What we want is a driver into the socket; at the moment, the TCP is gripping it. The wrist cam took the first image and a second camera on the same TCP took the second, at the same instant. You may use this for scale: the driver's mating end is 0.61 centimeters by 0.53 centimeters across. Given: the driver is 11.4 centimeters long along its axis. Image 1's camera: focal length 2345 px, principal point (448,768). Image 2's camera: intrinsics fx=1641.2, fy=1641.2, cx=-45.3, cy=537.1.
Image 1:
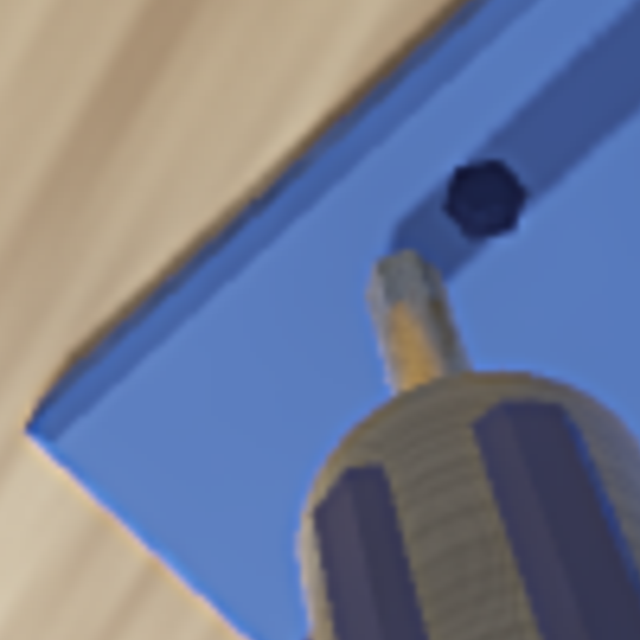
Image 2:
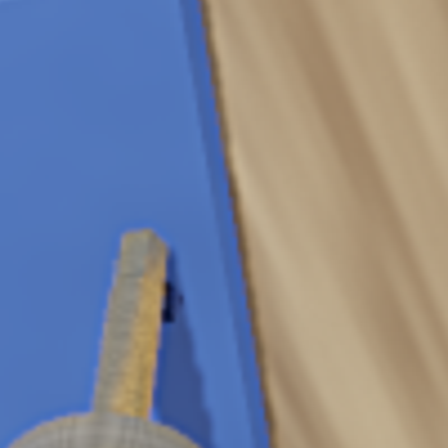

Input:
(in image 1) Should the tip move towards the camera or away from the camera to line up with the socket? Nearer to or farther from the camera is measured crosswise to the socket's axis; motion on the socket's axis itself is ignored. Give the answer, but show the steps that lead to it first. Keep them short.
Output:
Image 1: tip at (402,283), socket at (485,200)
Image 2: tip at (142,247), socket at (155,303)
Let g be the gap along the axis, d the offset away from image 1's camera, and s the offset to the right in image 1
s ≈ -6.0 mm
In image 1 it looks 6.4 mm out along the axis: 0.31 g + 0.95 d + 0.05 s = 6.4
In image 2 it looks -6.5 mm out along the axis: 0.51 g - 0.57 d + 0.65 s = -6.5
Solving: g = 2.0 mm, d = 6.4 mm
So: towards
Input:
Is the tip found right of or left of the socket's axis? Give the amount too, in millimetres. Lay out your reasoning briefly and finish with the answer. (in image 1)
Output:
Tip at (402,283), socket at (485,200)
Gap along the axis ≈ 1.9 mm
Pushed straight in, it lands at (403,274)
Its miss has a component of 76.5 px left
Scale that way ≈ 12.85 px/mm
Offset = 76.5 / 12.85 = 6.0 mm
So: 6.0 mm left
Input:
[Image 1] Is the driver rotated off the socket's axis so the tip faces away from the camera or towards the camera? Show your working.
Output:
Tip at (402,283)
50 mm back along its center line: (500,598)
If it were straight, that would be at (370,573)
The difference has a component of 21.1 px away from the camera
At about 14.88 px/mm, that's 21.1 / 14.88 = 1.4 mm
Its rear end leans asin(1.4 / 50) = 2° that way, so its tip points towards the camera
So: towards
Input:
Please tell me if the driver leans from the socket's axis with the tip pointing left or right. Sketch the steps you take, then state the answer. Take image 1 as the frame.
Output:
Tip at (402,283)
50 mm back along its center line: (500,598)
If it were straight, that would be at (370,573)
The difference has a component of 131.9 px right
At about 16.67 px/mm, that's 131.9 / 16.67 = 7.9 mm
Its rear end leans asin(7.9 / 50) = 9° that way, so its tip points left
So: left
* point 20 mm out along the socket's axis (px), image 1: (482,290)
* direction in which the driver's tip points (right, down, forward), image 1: [-0.13, -0.55, 0.82]
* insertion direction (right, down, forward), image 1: [0.02, -0.52, 0.85]
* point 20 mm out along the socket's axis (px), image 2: (164,396)
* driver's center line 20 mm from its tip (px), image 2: (128,356)
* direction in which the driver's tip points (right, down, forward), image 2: [0.16, -0.71, 0.69]
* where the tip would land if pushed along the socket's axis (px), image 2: (141,239)
